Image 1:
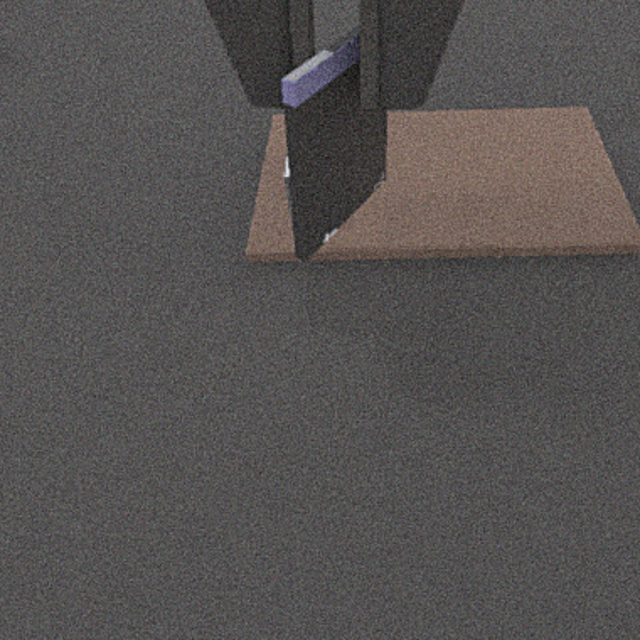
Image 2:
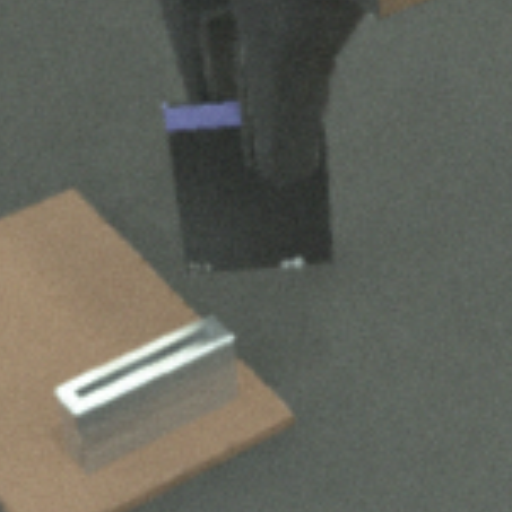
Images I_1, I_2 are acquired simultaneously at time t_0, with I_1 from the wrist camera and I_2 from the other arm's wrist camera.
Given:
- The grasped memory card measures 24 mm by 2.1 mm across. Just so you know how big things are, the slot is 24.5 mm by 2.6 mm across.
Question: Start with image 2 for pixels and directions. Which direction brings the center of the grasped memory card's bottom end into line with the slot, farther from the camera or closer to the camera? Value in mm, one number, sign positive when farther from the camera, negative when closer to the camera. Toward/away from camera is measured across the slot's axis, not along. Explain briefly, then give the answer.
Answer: Image 2: bottom at x=260, y=265, slot at x=145, y=361
Image 1: bottom at x=343, y=216, slot at x=307, y=129
Let g be the gap along the axis, d the offset away from image 2's camera, and s the offset to the right in image 2
s ≈ 19.6 mm
In image 2 it looks 13.0 mm out along the axis: 0.73 g + 0.69 d - 0.04 s = 13.0
In image 1 it looks -14.9 mm out along the axis: 0.83 g - 0.33 d - 0.46 s = -14.9
Solving: g = 0.6 mm, d = 19.3 mm
Answer: -19.3
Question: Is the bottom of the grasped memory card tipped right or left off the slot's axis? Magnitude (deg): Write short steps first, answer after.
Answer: Bottom at x=260, y=265
10 mm back along its center line: x=255, y=216
If it were straight, that would be at x=256, y=217
The difference has a component of 1.4 px left
At about 6.25 px/mm, that's 1.4 / 6.25 = 0.2 mm
Its upper end leans asin(0.2 / 10) = 1° that way, so its bottom points right
Answer: Right, 1 deg
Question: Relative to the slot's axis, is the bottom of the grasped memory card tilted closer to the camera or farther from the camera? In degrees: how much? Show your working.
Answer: Bottom at x=260, y=265
10 mm back along its center line: x=255, y=216
If it were straight, that would be at x=256, y=217
The difference has a component of 1.2 px farther from the camera
At about 3.92 px/mm, that's 1.2 / 3.92 = 0.3 mm
Its upper end leans asin(0.3 / 10) = 2° that way, so its bottom points closer to the camera
Answer: Closer, 2 deg
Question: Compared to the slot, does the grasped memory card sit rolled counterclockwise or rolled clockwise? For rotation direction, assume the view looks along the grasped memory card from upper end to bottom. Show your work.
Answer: Across its bottom, its midline runs from x=187, y=270 to x=332, y=259
Matched to the slot, that would run from x=197, y=294 to x=319, y=236
So it's rolled about 32° clockwise
Answer: Clockwise
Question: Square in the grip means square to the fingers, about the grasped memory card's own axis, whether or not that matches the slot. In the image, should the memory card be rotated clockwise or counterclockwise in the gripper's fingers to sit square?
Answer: counterclockwise
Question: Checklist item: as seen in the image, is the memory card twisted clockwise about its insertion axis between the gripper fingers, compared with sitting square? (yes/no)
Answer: Yes
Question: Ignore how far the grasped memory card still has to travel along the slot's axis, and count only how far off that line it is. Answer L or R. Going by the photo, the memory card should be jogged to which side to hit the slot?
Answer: L
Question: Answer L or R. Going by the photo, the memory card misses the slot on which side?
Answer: R
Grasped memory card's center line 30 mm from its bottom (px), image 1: x=340, y=56
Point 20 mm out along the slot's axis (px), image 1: x=297, y=38
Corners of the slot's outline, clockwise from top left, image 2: x=71, y=390, x=208, y=324, x=217, y=333, x=79, y=400
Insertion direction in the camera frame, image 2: [0.03, 0.73, 0.68]
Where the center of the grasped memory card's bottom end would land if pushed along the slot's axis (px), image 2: x=260, y=267
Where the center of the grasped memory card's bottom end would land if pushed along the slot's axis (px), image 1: x=343, y=219
